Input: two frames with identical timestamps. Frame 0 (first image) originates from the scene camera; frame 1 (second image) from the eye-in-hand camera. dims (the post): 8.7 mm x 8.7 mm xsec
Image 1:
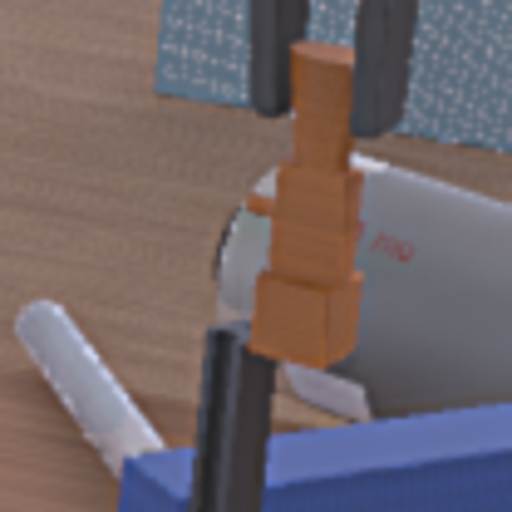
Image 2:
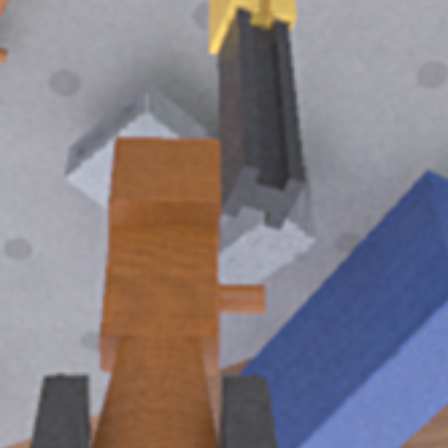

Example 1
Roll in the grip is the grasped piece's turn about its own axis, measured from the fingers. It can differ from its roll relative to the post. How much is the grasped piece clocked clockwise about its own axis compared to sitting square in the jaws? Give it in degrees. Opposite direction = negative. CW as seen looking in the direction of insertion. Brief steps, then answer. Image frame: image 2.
Across its leading end, its midline runs from (114, 176) to (218, 179)
Square in the fingers, that would run from (114, 176) to (218, 179)
So it's rolled about 0°
Answer: 0
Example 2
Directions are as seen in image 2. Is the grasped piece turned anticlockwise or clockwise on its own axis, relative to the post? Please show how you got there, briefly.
Across its leading end, its midline runs from (114, 176) to (218, 179)
Matched to the post, that would run from (117, 163) to (214, 191)
So it's rolled about 18° anticlockwise
Answer: anticlockwise
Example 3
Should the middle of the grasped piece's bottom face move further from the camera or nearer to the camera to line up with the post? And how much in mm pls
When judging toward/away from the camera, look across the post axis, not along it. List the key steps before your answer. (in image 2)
Image 2: leading end at (166, 177), post at (262, 198)
Image 1: leading end at (301, 350), post at (243, 330)
Let g be the gap along the axis, d the offset away from image 2's camera, and s the offset to the right in image 2
s ≈ -12.6 mm
In image 2 it looks -3.5 mm out along the axis: 0.63 g + 0.78 d + 0.05 s = -3.5
In image 1 it looks -2.1 mm out along the axis: 0.94 g + 0.32 d + 0.14 s = -2.1
Solving: g = 1.2 mm, d = -4.7 mm
Answer: further, 4.7 mm
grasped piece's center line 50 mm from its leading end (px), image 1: (332, 57)
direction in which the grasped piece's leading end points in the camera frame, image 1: [-0.06, 0.96, 0.27]
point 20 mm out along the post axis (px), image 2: (269, 302)
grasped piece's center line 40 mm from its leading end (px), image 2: (157, 411)
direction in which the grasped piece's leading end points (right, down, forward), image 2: [0.00, -0.62, 0.79]
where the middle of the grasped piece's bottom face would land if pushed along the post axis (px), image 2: (166, 172)
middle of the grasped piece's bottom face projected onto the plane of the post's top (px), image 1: (301, 357)
